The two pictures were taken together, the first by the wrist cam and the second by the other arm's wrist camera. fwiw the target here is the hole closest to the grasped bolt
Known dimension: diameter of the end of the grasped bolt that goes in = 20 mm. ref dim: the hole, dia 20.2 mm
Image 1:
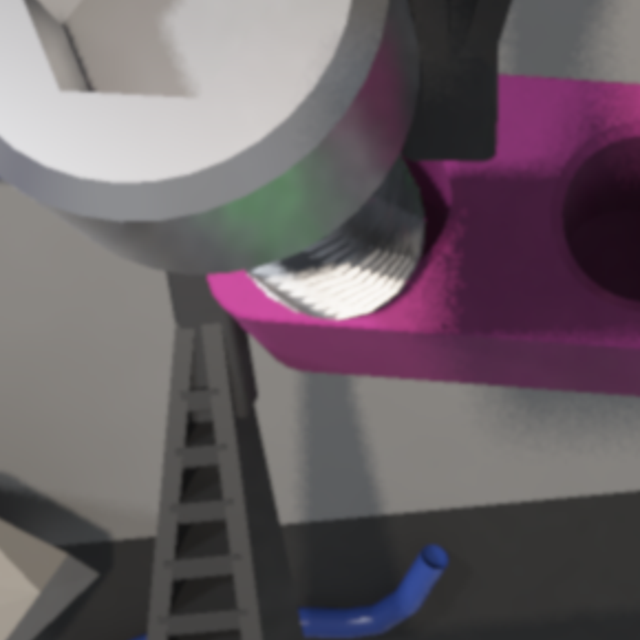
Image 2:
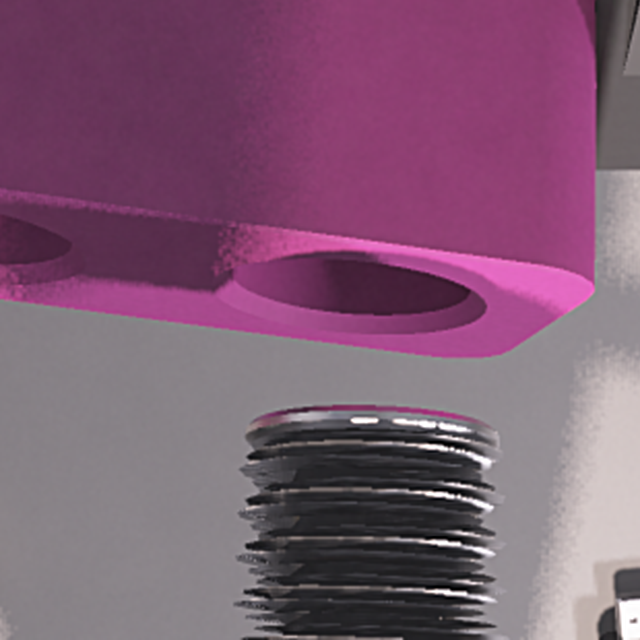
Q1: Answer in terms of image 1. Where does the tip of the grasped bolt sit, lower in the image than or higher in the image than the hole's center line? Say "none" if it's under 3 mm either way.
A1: Lower

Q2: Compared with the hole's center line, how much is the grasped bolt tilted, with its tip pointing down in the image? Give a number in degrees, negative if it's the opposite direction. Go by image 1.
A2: -0.4

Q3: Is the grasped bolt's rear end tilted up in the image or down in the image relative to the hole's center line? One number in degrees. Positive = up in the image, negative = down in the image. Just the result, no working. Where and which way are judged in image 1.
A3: -0.4

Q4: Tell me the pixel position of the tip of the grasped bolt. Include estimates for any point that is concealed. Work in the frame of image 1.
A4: (337, 232)

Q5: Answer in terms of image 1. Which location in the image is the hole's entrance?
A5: (365, 194)

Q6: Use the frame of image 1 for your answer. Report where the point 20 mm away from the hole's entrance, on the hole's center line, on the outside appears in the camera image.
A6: (346, 147)

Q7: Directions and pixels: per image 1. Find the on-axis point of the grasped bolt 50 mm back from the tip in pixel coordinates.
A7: (231, 92)

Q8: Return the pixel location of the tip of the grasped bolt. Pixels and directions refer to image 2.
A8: (371, 428)

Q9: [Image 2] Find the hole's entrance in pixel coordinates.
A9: (348, 299)

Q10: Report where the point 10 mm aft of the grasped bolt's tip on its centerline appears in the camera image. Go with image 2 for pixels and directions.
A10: (369, 566)

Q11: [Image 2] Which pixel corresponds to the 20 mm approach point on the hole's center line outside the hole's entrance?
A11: (329, 548)

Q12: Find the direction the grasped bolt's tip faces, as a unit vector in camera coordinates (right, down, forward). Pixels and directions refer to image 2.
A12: [0.04, -0.92, 0.40]

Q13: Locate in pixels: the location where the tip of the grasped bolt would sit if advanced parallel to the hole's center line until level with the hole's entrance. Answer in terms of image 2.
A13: (381, 278)

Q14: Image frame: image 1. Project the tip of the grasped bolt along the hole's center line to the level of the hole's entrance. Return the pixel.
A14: (349, 255)
